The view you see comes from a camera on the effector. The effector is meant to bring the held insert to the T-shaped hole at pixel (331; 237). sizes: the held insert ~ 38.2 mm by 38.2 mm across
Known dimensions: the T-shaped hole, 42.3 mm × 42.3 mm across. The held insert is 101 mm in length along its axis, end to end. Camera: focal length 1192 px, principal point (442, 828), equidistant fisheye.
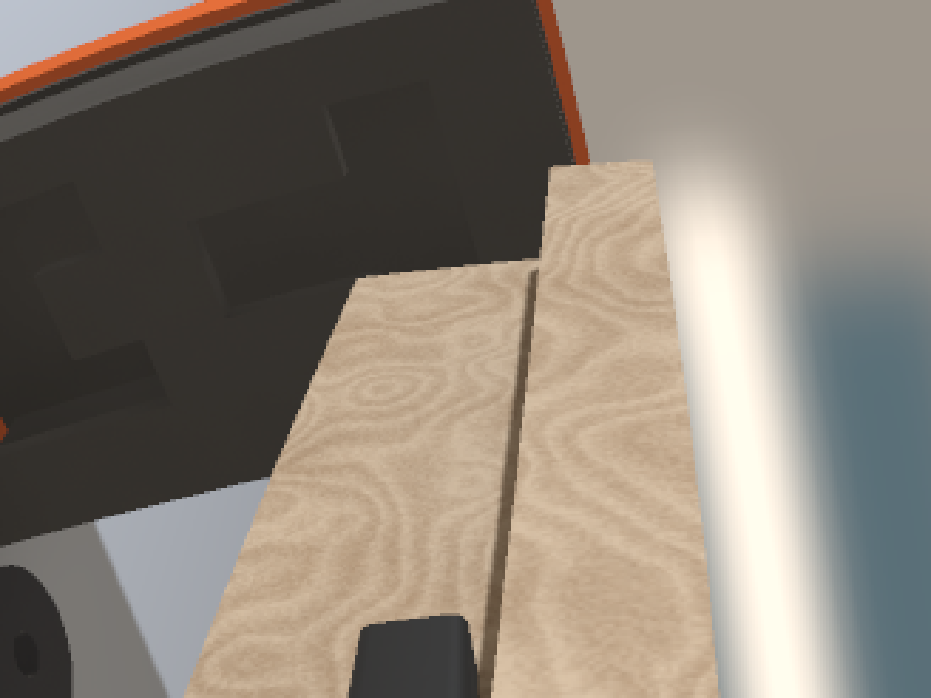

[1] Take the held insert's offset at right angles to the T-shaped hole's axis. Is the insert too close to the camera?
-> Yes.
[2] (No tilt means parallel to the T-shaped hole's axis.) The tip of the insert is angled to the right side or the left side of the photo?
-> It is angled to the right side.
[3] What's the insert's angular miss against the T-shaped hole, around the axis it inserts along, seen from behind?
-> 5.4 degrees clockwise
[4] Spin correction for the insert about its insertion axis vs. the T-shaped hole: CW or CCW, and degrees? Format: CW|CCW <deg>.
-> CCW 5.4
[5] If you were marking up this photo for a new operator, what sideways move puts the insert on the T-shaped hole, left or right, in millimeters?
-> Left, 27 mm
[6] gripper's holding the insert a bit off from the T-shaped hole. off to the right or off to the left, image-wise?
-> to the right
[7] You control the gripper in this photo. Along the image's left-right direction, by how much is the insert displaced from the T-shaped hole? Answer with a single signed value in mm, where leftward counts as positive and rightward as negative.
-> -27 mm
